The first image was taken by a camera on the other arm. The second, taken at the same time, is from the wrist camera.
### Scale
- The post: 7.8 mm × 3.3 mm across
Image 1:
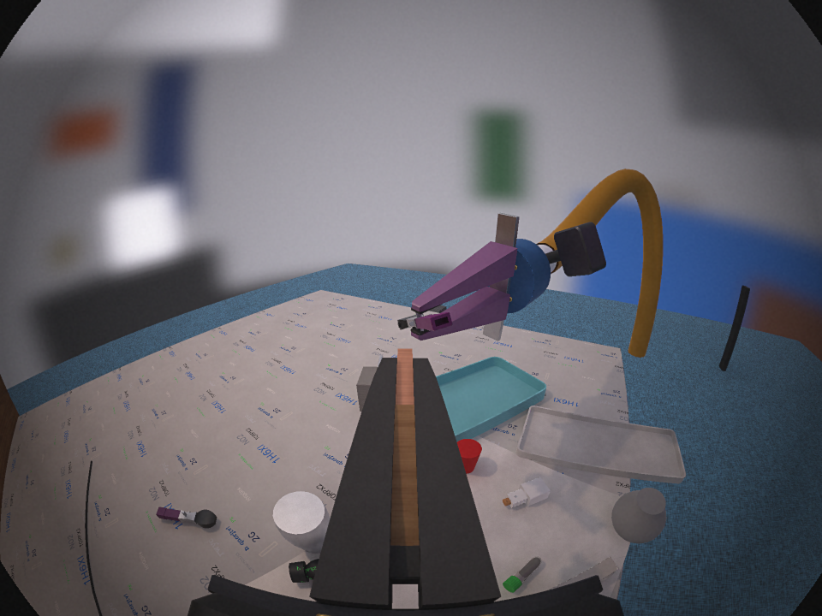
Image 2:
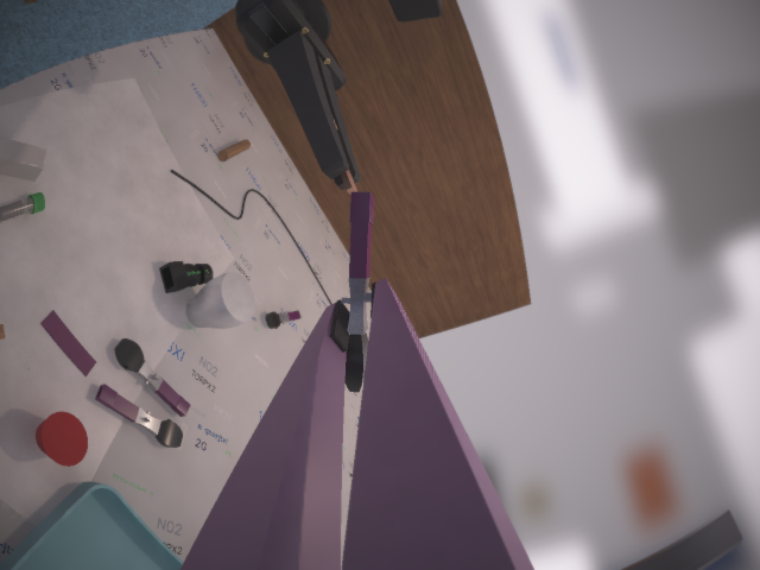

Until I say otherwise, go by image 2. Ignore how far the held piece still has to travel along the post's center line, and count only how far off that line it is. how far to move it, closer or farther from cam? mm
farther, 22.4 mm
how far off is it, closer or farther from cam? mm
closer, 22.4 mm
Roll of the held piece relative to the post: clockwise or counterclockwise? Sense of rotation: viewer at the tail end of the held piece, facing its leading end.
Clockwise
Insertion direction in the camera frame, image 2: [-0.33, -0.90, 0.29]
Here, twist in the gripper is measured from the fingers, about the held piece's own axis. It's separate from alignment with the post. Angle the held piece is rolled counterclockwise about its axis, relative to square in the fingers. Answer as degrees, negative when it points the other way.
-9
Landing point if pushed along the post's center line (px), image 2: (350, 163)
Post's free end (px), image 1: (405, 351)
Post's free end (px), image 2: (352, 192)
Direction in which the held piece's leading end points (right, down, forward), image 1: [0.26, -0.04, -0.96]
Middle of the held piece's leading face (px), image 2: (362, 194)
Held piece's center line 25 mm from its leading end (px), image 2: (360, 255)
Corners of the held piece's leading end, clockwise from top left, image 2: (350, 191), (370, 191), (374, 197), (355, 196)
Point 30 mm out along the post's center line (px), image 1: (405, 324)
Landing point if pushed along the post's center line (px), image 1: (445, 337)
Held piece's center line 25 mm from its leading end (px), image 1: (428, 321)
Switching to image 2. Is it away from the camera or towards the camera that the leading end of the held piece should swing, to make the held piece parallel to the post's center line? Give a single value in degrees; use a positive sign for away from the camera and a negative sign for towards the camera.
21
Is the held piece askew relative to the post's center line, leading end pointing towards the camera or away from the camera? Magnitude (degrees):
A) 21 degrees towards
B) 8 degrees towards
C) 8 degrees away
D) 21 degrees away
A
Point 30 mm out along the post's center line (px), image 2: (372, 244)
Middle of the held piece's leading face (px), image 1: (441, 321)
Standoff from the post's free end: 17.5 mm
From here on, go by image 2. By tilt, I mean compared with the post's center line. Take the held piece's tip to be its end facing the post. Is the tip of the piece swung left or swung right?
It's swung right.
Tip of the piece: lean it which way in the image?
Left
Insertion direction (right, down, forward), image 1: [0.02, 0.44, -0.90]
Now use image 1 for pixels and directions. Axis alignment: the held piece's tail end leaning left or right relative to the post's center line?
Left
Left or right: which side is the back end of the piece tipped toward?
Left
